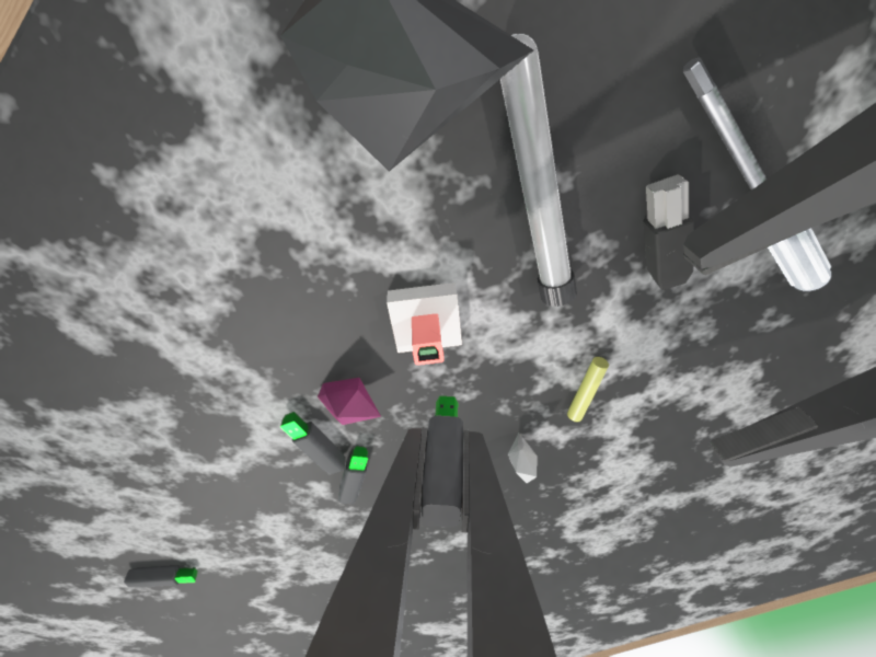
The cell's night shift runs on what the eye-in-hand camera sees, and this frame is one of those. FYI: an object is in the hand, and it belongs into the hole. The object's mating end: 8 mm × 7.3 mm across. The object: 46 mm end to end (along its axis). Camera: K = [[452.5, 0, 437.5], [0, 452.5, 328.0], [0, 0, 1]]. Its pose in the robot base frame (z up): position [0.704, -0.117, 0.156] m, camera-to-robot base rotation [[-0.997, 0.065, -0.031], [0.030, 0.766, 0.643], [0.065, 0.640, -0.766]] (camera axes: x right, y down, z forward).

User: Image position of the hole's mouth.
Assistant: [428, 353]
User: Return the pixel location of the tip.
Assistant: [447, 403]
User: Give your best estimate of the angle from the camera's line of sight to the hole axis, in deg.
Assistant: 43
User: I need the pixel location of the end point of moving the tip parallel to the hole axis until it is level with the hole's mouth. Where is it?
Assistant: [442, 363]
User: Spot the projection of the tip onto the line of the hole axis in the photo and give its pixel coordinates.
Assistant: [430, 393]
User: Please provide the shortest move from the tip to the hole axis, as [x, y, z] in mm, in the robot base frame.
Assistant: [5.6, -5.9, 0.0]
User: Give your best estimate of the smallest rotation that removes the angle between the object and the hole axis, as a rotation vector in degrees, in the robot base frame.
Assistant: [-7, -7, 0]
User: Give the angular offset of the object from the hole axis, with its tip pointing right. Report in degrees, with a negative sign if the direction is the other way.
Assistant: 6
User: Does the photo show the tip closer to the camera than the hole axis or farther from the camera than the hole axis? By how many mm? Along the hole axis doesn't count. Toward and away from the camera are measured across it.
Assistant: 6.1 mm farther
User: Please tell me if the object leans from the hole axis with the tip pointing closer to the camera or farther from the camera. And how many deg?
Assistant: 8° farther
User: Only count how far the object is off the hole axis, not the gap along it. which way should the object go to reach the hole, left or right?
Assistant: left
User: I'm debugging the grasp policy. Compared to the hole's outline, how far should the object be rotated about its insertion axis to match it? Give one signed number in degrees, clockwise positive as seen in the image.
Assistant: -8°
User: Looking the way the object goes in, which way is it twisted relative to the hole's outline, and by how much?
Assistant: Clockwise, 8°
